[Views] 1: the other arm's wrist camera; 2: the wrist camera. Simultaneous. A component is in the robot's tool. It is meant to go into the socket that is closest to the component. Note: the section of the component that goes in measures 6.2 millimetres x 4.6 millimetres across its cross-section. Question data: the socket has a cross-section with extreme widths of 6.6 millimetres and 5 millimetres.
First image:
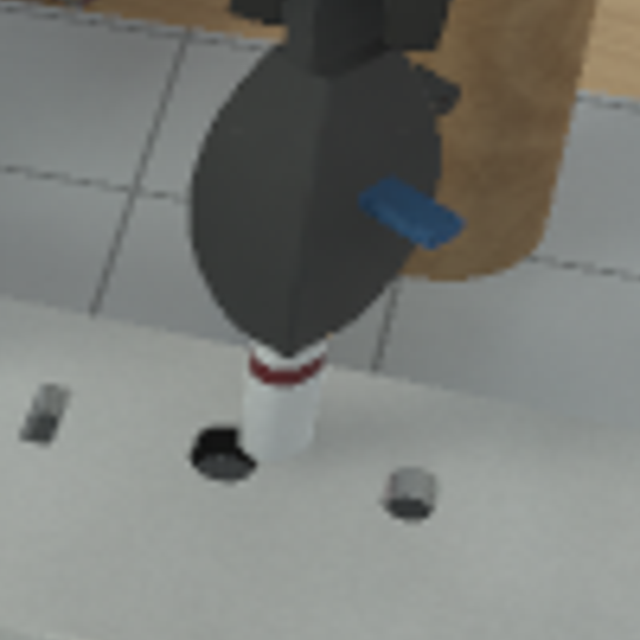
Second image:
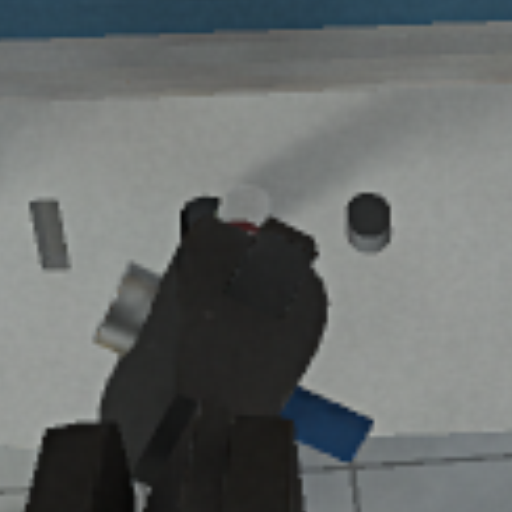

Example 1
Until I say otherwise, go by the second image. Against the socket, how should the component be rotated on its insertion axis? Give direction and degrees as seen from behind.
Anticlockwise 31°
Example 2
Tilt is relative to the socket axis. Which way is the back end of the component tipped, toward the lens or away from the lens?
Toward the lens
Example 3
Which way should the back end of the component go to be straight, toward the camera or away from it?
Away from the camera, by 2°.
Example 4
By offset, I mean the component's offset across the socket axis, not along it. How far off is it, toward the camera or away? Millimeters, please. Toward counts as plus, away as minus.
+2.8 mm
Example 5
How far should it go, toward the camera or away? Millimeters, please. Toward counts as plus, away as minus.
-2.8 mm
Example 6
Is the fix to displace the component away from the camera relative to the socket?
Yes
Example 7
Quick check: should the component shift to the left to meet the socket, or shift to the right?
It should shift to the left.
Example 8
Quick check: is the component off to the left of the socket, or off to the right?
It's off to the right.
